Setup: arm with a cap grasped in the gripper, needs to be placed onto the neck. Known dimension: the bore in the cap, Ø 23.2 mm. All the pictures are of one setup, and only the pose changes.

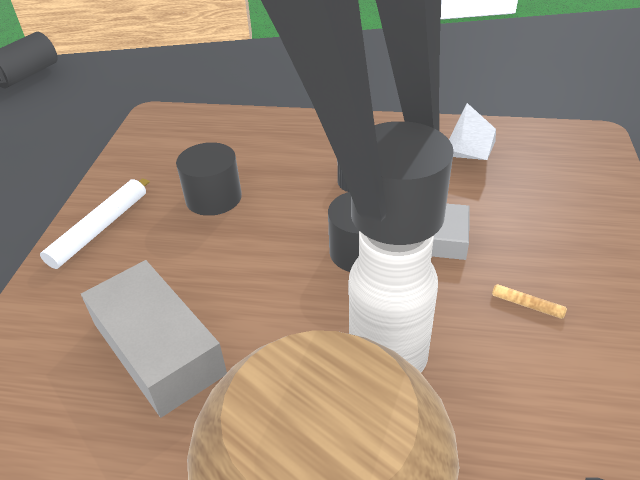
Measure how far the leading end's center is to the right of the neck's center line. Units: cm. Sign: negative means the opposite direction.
0.00
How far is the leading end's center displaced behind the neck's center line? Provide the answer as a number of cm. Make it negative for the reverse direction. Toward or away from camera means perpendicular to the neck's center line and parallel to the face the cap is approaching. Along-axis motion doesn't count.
0.00
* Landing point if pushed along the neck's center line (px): (396, 230)
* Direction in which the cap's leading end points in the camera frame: [0.04, 0.73, 0.68]

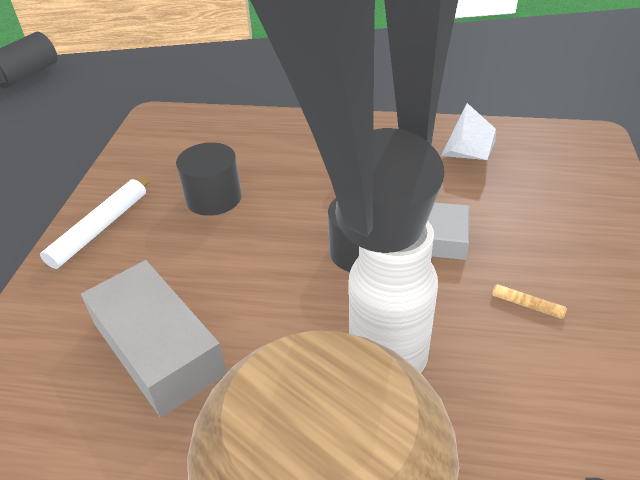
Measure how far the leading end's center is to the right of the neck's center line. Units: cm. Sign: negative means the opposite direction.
-0.49
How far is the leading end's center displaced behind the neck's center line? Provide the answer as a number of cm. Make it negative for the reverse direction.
0.25
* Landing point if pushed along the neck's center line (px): (380, 224)
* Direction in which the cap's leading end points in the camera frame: [-0.07, 0.54, 0.84]

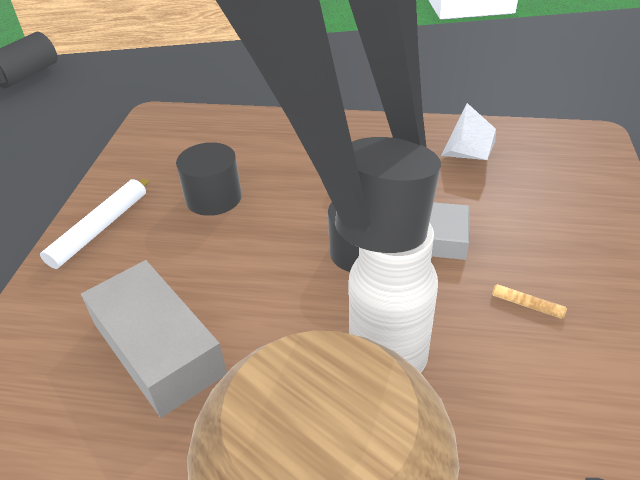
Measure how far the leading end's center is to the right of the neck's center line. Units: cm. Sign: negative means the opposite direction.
-0.46
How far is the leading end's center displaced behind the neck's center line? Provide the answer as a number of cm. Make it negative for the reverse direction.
-0.19
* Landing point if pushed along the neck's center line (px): (380, 234)
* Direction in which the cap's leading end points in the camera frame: [-0.07, 0.83, 0.55]

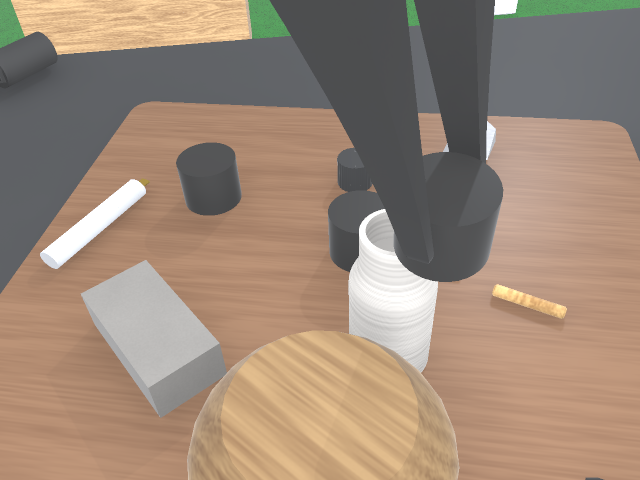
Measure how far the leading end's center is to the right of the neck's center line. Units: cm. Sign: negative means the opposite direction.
1.33
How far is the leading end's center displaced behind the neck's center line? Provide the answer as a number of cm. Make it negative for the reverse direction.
-0.67
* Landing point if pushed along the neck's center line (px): (440, 250)
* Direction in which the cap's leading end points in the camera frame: [0.07, 0.65, 0.76]

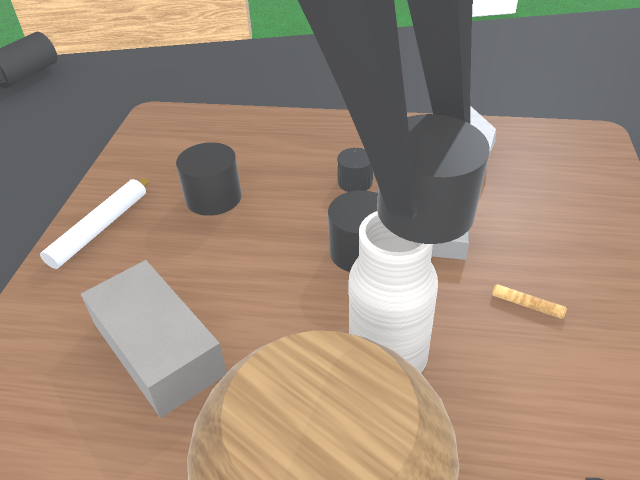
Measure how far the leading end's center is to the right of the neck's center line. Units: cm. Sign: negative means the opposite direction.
0.78
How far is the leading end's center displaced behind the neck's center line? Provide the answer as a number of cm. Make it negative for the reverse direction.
-0.33
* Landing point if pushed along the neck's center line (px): (422, 240)
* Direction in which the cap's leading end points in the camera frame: [0.01, 0.71, 0.70]

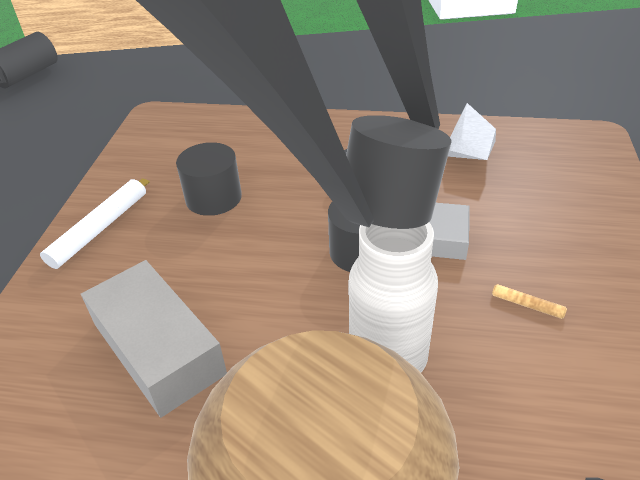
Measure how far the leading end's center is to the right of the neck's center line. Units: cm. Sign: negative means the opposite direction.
-0.37
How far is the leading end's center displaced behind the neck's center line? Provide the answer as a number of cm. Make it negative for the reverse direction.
-0.14
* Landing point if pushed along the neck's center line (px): (383, 233)
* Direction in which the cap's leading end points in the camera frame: [-0.15, 0.88, 0.46]
